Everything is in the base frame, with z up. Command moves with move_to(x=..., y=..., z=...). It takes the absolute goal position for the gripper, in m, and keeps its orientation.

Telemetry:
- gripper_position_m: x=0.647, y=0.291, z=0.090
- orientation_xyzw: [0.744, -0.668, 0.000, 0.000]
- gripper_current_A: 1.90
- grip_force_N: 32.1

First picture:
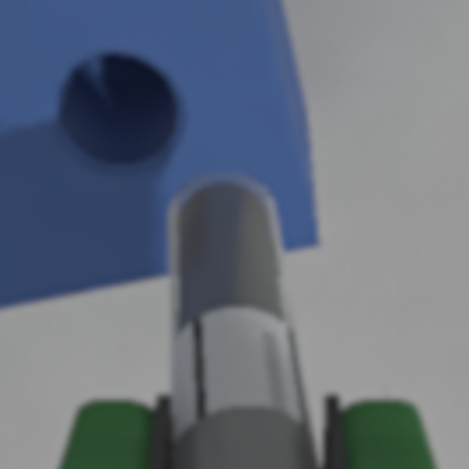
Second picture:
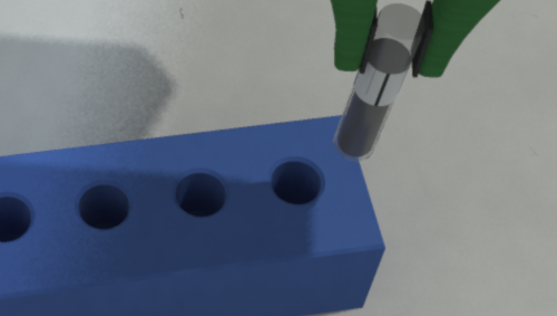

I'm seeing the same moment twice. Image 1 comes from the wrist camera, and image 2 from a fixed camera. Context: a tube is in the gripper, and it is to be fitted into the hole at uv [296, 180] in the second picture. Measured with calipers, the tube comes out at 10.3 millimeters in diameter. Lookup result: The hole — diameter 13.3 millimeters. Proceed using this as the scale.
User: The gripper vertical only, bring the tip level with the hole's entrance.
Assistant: move_to(x=0.647, y=0.291, z=0.070)
